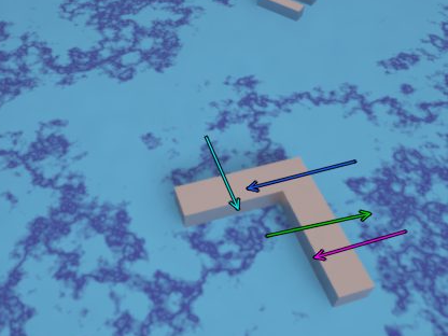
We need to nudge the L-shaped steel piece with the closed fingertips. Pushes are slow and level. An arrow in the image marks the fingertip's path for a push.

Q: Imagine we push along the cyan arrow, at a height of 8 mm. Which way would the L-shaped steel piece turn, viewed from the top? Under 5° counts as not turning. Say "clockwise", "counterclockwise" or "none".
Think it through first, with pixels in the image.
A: The push goes from (206, 137) to (237, 208).
In the image, it goes mostly down.
The center of mass is at (278, 213).
The push's line passes left of the center of mass.
Pushing down, left of the center of mass, turns it counterclockwise.
Answer: counterclockwise
